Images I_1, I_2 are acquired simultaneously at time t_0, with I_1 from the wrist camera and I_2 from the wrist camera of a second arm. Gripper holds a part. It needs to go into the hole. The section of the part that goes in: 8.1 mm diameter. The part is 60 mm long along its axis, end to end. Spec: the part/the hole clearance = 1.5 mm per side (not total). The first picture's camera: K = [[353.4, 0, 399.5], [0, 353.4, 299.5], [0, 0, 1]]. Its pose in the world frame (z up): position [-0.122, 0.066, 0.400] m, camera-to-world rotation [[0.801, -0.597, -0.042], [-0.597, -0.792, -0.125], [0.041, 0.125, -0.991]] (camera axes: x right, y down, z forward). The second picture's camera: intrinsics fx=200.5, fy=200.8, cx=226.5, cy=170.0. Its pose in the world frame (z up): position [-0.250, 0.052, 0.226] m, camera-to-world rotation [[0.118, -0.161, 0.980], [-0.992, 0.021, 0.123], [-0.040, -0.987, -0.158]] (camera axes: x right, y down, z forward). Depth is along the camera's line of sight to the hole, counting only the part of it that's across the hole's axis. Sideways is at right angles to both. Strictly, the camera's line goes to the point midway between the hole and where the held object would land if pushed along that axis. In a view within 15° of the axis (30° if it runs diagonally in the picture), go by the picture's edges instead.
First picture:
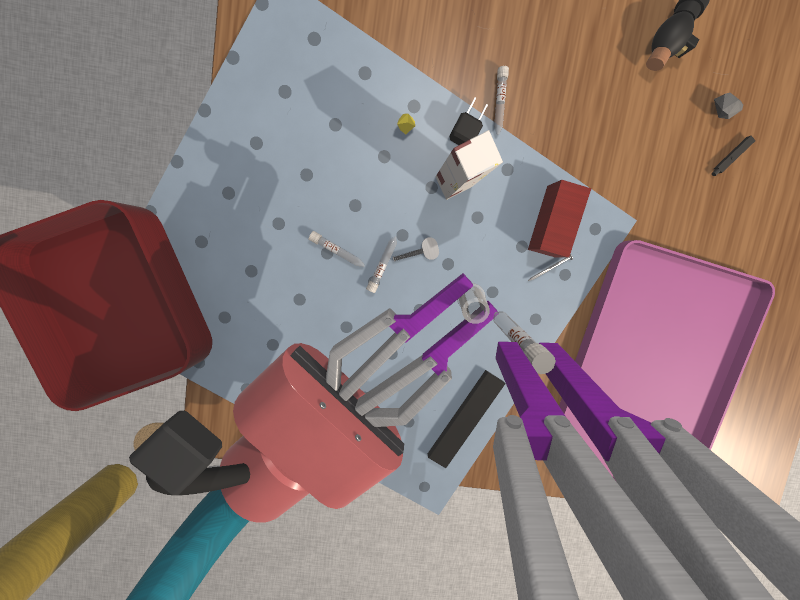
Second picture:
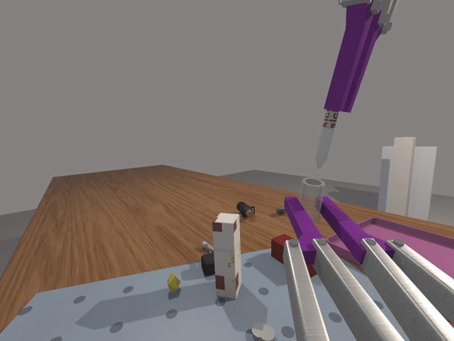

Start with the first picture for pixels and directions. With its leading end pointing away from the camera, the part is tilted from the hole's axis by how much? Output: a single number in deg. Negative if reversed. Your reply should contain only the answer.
-4.5

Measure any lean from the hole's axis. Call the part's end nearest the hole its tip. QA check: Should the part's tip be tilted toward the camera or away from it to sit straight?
The tip should be tilted 4.5° away from the camera.

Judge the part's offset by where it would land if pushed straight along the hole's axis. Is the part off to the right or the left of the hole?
It's off to the right.

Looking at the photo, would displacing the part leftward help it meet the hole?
Yes
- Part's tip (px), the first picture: [496, 313]
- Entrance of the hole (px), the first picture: [475, 311]
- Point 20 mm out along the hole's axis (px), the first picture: [480, 322]
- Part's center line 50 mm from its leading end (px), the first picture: [533, 352]
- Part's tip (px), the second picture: [318, 168]
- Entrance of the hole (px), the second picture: [313, 181]
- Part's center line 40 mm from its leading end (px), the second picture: [331, 114]
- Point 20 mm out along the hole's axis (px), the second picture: [317, 155]
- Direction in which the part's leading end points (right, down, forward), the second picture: [-0.11, 0.96, 0.26]
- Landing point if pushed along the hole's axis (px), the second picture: [317, 177]
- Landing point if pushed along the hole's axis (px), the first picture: [493, 309]
